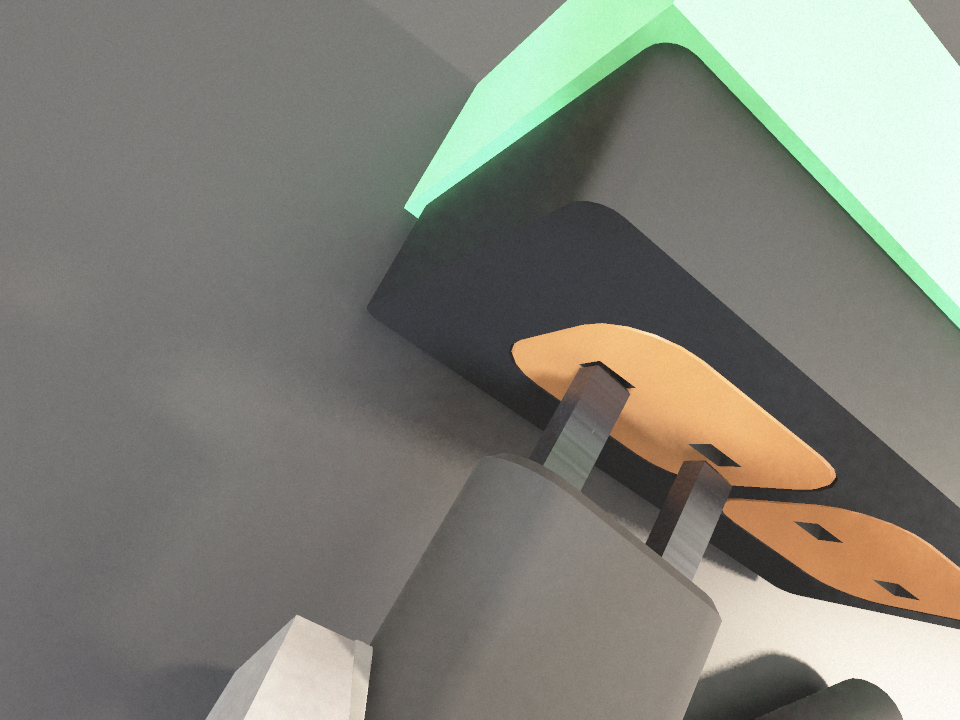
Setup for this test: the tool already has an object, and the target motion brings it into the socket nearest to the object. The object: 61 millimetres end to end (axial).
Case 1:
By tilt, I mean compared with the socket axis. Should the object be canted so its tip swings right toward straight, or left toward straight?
Left

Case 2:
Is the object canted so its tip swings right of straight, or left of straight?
Right

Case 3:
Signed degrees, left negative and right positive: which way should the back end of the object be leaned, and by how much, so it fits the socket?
+4°

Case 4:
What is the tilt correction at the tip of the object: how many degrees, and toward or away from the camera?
3° toward the camera

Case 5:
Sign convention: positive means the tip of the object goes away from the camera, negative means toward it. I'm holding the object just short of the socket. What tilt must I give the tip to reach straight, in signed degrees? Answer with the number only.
-3
